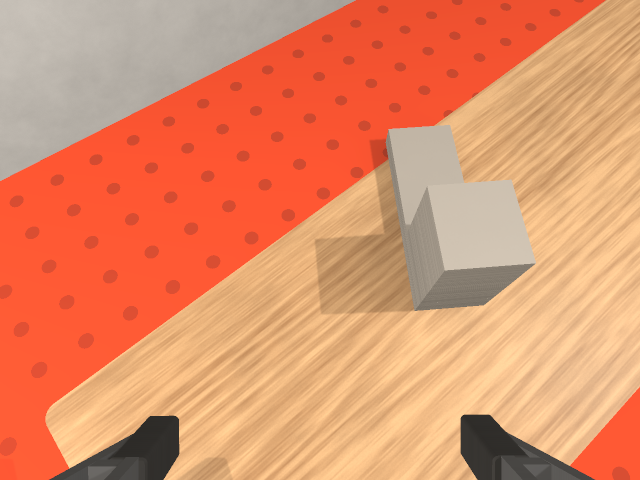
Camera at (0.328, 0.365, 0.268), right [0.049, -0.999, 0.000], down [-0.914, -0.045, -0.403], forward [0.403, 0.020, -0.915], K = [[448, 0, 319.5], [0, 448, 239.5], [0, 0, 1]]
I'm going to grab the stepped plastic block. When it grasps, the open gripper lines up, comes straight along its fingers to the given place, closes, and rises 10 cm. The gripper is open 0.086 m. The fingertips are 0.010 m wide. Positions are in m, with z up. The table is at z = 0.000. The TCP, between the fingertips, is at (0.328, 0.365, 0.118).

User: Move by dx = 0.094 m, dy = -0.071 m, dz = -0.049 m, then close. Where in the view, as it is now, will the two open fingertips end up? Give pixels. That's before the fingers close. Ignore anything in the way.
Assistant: (387, 233) and (563, 233)

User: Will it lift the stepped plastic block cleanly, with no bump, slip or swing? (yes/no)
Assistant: yes

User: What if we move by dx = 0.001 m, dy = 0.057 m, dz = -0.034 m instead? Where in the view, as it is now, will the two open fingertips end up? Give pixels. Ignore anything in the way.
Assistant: (58, 425) and (284, 424)

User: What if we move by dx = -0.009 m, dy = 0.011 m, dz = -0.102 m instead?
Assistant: (212, 453) and (382, 453)

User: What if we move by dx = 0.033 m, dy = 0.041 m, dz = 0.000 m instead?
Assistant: (75, 323) and (330, 322)

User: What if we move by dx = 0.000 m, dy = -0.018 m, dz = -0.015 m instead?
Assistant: (246, 439) and (501, 438)

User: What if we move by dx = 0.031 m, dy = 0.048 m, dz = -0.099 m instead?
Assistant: (154, 369) and (314, 369)

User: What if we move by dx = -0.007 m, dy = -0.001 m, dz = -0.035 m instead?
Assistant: (206, 456) and (437, 455)

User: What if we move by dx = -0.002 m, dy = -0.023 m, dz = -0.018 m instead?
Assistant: (261, 447) and (513, 446)

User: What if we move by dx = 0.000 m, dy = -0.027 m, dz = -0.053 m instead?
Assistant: (280, 439) and (488, 439)
